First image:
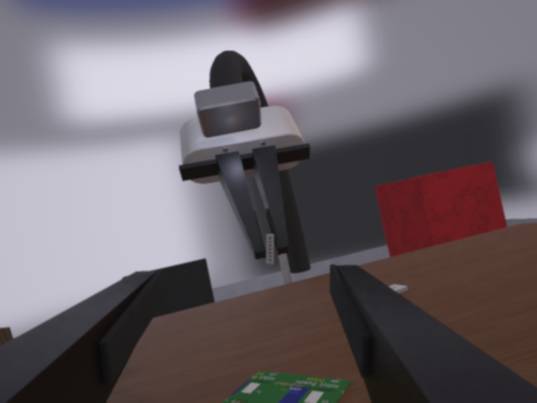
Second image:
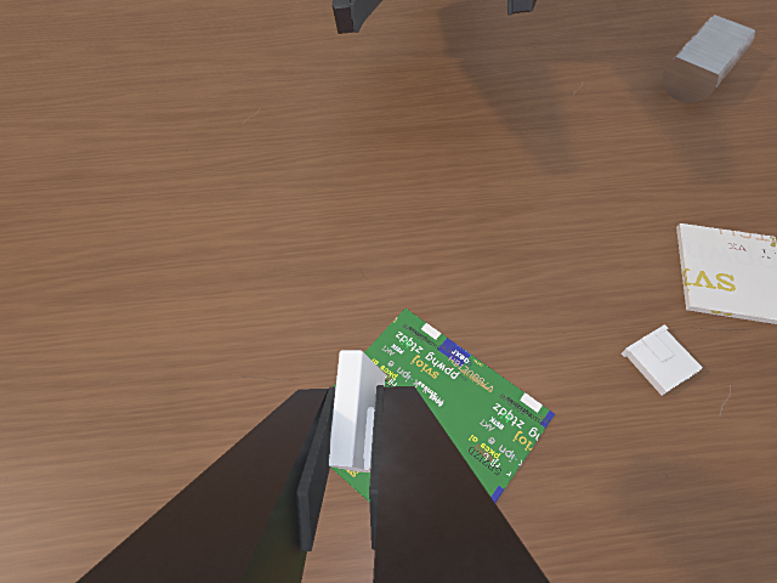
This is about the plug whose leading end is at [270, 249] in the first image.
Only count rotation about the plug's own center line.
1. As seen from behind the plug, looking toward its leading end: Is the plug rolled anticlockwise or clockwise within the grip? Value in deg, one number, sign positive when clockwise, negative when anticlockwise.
-12

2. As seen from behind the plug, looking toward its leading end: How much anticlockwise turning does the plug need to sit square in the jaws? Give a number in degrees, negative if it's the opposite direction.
-12

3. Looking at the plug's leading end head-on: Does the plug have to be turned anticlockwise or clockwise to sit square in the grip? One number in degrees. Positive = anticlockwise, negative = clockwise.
12

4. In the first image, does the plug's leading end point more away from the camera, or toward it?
toward
